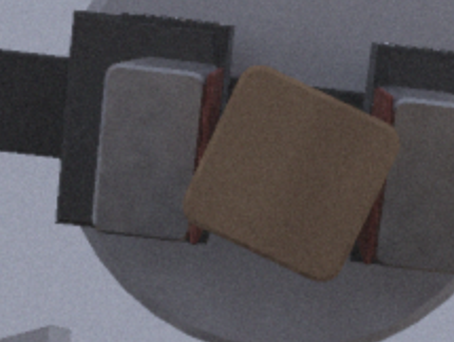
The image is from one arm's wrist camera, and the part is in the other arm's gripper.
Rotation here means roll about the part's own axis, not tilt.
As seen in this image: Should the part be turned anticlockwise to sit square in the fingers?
yes

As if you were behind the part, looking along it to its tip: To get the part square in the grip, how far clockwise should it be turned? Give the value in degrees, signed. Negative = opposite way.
18.7

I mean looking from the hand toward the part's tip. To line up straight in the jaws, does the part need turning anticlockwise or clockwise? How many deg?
18.7 degrees clockwise

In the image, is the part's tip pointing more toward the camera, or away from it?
toward
